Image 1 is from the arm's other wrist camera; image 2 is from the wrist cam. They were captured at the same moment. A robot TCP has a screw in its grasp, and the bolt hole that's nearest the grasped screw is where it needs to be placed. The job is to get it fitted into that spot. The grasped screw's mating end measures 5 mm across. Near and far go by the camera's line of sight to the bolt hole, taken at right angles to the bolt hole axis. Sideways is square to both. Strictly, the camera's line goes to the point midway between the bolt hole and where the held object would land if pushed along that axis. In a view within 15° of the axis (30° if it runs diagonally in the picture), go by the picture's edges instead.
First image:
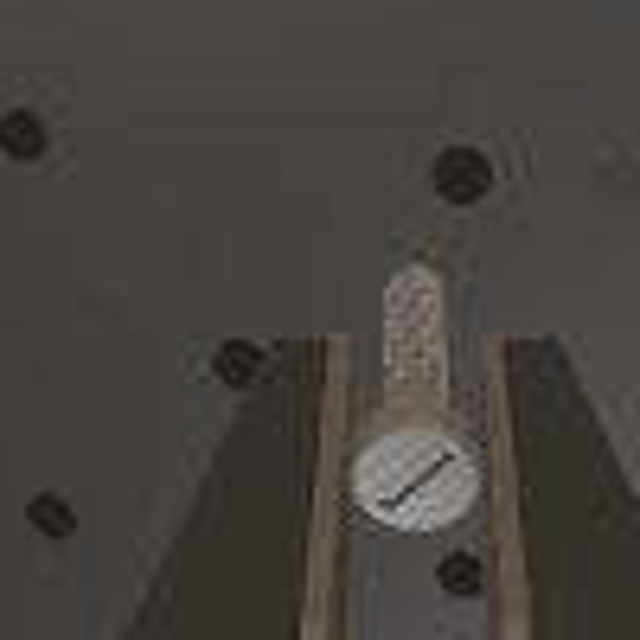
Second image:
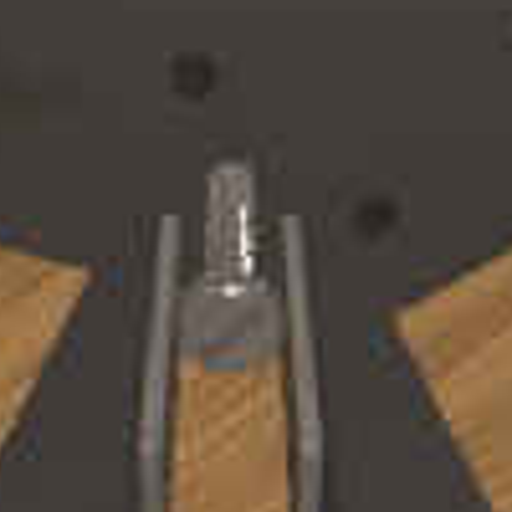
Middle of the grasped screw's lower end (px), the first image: (415,289)
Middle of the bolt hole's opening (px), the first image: (461,175)
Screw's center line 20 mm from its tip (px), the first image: (415,400)
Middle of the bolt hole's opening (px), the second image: (193,77)
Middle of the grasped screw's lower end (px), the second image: (230,181)
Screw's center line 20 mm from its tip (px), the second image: (230,269)
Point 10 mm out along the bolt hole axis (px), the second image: (210,109)
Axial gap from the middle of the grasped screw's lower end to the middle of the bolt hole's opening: 29.2 mm
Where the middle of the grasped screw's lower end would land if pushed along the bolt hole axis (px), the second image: (176,78)
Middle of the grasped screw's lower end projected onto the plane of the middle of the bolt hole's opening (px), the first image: (482,177)
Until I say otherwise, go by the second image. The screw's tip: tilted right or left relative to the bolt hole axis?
Right
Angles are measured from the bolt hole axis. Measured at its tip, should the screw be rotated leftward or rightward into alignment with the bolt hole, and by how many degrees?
Leftward, 11°
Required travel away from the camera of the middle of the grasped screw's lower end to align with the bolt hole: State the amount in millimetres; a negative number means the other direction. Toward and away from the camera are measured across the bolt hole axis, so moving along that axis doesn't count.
0.9
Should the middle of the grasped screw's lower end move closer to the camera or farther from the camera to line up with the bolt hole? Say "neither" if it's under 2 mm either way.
neither
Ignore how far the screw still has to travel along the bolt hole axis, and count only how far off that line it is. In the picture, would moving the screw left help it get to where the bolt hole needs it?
No
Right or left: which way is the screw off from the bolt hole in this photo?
It's off to the left.
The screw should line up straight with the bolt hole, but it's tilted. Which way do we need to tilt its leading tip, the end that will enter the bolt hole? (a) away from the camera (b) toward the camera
b
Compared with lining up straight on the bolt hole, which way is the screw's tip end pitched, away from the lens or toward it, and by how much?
Away from the lens, 7°
